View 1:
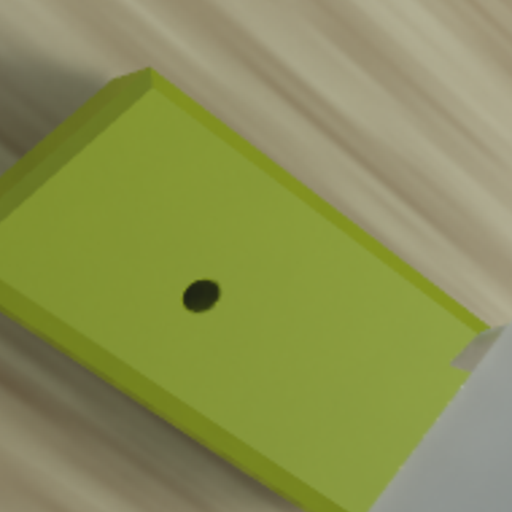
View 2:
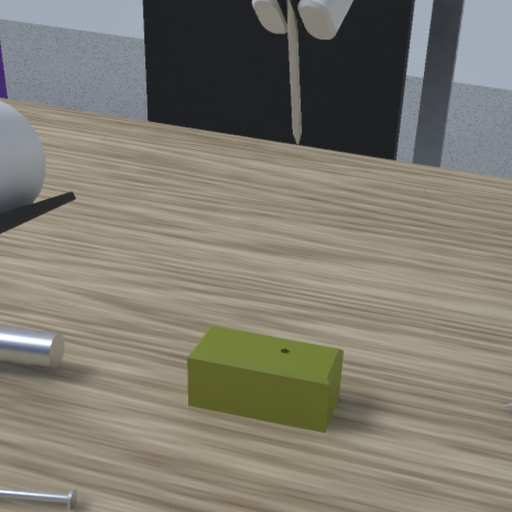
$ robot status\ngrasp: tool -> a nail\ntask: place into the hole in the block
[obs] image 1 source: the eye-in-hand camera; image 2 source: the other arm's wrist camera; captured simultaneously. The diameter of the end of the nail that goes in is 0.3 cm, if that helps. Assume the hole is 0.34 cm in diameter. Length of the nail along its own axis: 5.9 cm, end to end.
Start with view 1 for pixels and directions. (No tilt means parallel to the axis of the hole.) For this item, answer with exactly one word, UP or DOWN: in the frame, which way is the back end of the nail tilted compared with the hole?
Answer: UP
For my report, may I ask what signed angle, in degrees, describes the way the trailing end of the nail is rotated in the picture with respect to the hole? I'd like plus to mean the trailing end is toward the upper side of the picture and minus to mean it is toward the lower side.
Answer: +12°
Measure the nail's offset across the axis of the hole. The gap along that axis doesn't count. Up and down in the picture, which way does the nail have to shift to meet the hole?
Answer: Up
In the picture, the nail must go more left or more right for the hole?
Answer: More right
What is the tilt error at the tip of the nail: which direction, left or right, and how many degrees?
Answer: Left, 10°
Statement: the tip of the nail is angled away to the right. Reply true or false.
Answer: false
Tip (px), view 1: (453, 363)
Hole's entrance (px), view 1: (201, 295)
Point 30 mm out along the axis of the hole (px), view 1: (272, 310)
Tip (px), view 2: (297, 144)
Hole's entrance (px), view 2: (285, 350)
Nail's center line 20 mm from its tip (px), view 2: (295, 90)
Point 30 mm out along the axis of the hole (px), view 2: (288, 283)
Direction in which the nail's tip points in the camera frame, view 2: [-0.01, 0.72, 0.70]
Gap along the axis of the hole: 82.9 mm
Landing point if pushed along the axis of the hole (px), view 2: (286, 349)
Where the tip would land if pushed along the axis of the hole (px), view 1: (189, 304)
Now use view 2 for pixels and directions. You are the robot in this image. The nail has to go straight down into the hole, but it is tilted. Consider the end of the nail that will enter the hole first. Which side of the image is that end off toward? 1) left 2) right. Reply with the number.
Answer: 2
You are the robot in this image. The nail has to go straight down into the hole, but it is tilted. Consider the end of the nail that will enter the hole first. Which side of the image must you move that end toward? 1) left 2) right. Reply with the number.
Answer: 1
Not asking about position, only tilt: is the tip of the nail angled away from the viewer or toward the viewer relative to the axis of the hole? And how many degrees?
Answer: Away, 15°
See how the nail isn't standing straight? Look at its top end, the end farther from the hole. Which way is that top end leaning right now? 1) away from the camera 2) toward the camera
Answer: 2
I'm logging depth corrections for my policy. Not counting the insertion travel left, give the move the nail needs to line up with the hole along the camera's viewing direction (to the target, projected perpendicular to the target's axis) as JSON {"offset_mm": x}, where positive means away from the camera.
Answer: {"offset_mm": -1.1}
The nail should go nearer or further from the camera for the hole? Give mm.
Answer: Nearer, 1.1 mm.
